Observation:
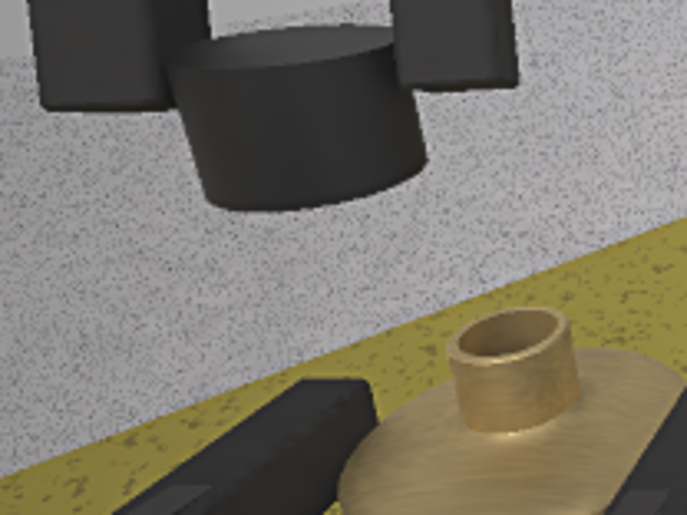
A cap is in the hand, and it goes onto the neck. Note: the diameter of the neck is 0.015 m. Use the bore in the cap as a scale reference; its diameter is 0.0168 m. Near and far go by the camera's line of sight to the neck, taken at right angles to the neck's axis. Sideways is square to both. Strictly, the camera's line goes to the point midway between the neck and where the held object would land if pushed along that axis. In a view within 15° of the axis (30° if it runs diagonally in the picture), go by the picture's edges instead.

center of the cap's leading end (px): (323, 177)
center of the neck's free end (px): (508, 332)
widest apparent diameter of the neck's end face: 126 px
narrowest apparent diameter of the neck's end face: 50 px
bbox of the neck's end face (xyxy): [445, 305, 568, 362]
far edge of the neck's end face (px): (500, 309)
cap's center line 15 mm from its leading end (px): (291, 53)
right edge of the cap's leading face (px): (428, 160)
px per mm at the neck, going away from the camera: 3.4
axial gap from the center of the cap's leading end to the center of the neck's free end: 26.7 mm
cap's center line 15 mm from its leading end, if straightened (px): (291, 53)
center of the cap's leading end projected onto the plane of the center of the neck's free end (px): (373, 373)
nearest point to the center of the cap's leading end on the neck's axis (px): (473, 149)
